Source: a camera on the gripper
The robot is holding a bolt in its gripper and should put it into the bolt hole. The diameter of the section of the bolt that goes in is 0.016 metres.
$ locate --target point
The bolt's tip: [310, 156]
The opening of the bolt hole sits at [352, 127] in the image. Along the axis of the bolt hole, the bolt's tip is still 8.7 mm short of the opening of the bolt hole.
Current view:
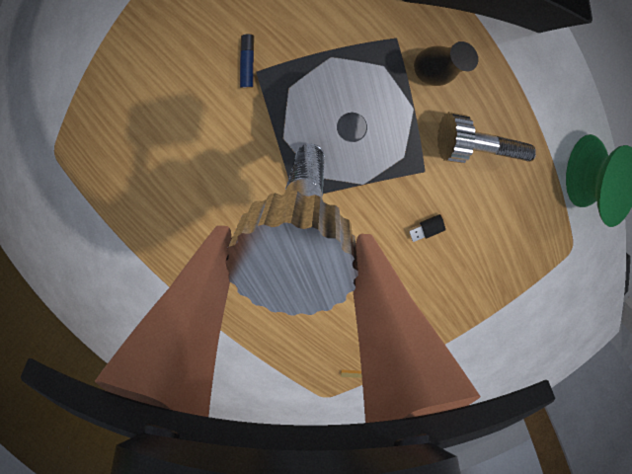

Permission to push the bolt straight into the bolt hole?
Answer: No. Tilt the bolt's tail end 13° toward the top of the picture, pivoting on its leading end. Move the bolt 22.7 mm to the right and 15.9 mm toward the top of the picture. Then guide it straight in.
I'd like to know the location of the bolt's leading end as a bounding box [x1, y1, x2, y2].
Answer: [297, 144, 323, 168]
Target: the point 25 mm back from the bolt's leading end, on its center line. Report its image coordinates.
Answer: [306, 176]
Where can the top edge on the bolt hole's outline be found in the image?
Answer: [352, 112]
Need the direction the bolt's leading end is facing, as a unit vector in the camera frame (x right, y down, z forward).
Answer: [0.05, -0.64, 0.77]
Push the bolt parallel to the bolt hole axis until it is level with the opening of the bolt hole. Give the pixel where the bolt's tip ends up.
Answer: [311, 153]
